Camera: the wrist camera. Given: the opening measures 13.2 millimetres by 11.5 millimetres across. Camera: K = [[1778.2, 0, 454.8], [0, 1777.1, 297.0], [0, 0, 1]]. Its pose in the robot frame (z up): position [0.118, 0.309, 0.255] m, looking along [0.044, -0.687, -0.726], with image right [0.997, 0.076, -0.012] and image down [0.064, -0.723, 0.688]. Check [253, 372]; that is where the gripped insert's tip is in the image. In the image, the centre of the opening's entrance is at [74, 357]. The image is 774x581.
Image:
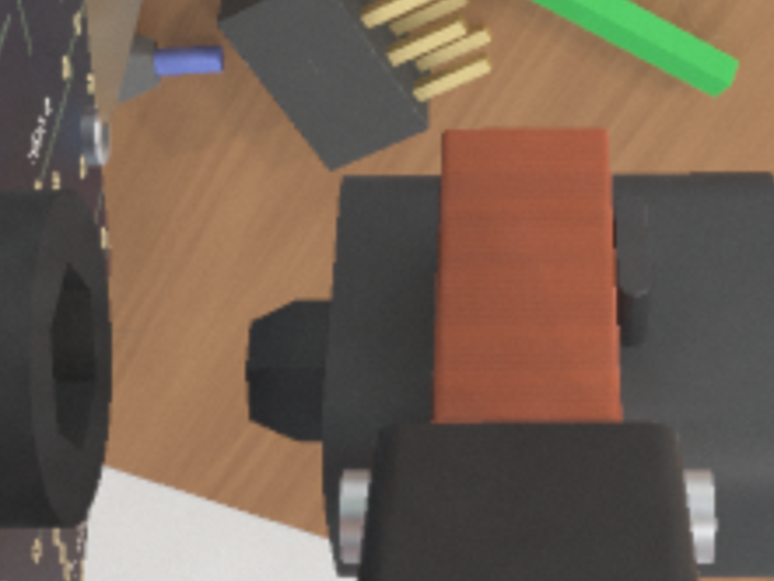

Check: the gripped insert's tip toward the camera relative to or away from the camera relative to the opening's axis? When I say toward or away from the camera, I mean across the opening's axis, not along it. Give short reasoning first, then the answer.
Tip at [253, 372], opening at [74, 357]
Gap along the axis ≈ 10.7 mm
Pushed straight in, it lands at [106, 374]
Its miss has a component of 31.2 px away from the camera
Scale that way ≈ 3.4 px/mm
Offset = 31.2 / 3.4 = 9.2 mm
So: Away

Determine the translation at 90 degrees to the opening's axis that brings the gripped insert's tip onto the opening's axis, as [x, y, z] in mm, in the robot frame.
[-0.8, 7.4, 5.6]

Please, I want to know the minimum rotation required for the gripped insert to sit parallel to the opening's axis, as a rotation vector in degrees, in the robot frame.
[0, 1, 0]

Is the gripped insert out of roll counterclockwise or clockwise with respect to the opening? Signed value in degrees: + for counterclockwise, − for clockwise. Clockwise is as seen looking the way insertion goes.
10

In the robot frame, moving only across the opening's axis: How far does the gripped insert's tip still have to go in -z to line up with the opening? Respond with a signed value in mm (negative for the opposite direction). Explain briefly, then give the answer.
Move down in the image ≈ -1.2 mm, along [0.08, -0.70, 0.71]
Move away from the camera ≈ -9.2 mm, along [0.08, -0.71, -0.70]
z: -1.2 × 0.71 + -9.2 × -0.7 = 5.6 mm
So: -5.6

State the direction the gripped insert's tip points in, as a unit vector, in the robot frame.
[-0.99, -0.11, -0.01]

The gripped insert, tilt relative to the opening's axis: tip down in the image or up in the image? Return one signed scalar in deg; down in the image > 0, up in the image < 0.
-1

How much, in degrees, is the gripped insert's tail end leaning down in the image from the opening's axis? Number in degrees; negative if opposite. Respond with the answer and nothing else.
1

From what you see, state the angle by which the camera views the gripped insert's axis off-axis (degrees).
81°

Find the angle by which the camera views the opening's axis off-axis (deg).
76°

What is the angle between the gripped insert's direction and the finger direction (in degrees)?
90°

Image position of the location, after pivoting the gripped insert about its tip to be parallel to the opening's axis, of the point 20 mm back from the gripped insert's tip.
[533, 369]

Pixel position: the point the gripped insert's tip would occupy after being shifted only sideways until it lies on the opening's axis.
[233, 355]
